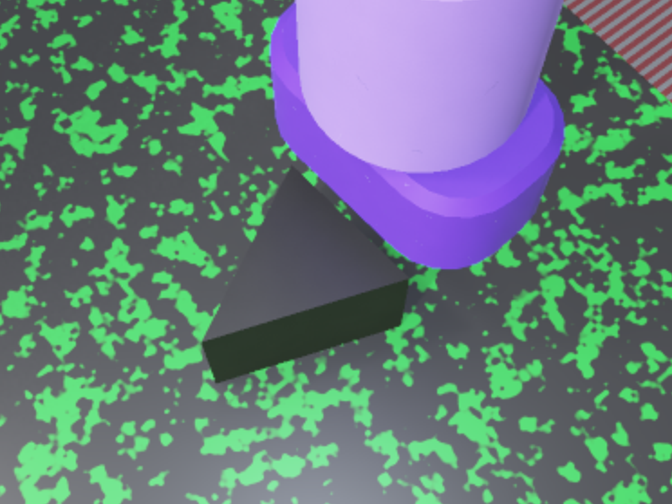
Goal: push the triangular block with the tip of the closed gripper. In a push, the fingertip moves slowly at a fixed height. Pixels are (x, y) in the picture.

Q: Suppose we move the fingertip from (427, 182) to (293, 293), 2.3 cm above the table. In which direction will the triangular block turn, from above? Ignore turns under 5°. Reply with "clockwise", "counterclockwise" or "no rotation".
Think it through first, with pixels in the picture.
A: In the picture, it goes mostly left.
The center of mass is at (303, 285).
The push's line passes through the center of mass.
Pushing left, through the center of mass, slides it with almost no turn.
Answer: no rotation
